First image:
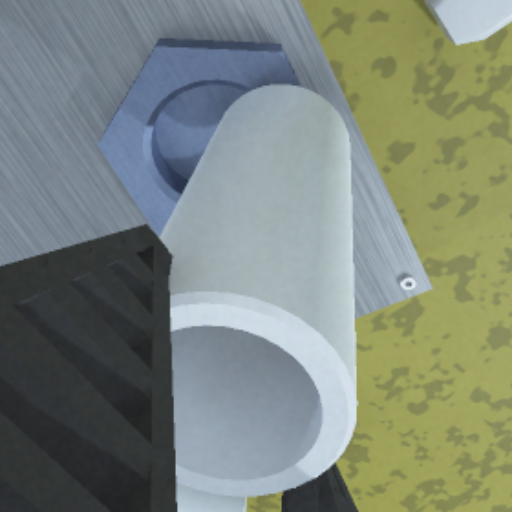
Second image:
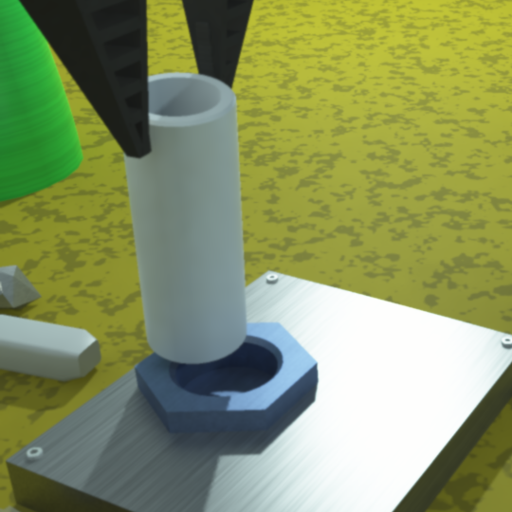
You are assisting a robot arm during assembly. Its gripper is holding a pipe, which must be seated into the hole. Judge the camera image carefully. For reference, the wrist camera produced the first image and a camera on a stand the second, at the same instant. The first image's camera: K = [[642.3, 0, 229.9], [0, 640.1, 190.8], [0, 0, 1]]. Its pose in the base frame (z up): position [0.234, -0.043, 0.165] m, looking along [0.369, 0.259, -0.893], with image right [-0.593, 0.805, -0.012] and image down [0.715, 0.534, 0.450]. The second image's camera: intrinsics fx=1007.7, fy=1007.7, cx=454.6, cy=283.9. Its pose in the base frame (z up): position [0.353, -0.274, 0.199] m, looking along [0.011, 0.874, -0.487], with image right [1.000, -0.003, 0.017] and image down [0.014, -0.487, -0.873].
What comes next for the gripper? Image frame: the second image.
Swing the pipe's back end 8° further from the camera, pivoting on its tip. Shift the pipe 7.7 mm to the right and 13.5 mm nearer to the camera. Then guide it straight in.
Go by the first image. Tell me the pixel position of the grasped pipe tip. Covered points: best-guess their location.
(281, 149)
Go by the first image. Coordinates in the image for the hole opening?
(215, 150)
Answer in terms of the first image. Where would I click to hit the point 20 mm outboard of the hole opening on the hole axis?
(212, 187)
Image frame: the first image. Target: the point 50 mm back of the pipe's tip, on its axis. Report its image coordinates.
(255, 263)
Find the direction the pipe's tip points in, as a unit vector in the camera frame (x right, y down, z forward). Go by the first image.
[0.16, -0.42, 0.89]
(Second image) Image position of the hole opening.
(226, 363)
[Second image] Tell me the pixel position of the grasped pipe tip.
(197, 331)
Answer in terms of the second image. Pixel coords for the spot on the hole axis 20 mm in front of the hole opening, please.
(220, 308)
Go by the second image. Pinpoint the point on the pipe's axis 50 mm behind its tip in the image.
(185, 197)
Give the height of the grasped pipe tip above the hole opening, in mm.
4.9 mm
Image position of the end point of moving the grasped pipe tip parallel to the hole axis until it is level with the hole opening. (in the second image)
(199, 344)
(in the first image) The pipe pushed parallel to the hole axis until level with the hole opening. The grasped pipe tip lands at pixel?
(280, 141)
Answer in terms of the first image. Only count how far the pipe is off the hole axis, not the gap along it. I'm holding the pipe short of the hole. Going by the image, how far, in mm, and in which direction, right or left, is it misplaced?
15.5 mm, right
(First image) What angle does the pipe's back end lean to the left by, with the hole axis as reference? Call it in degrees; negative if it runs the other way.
8
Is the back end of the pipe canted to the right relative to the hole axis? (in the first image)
no
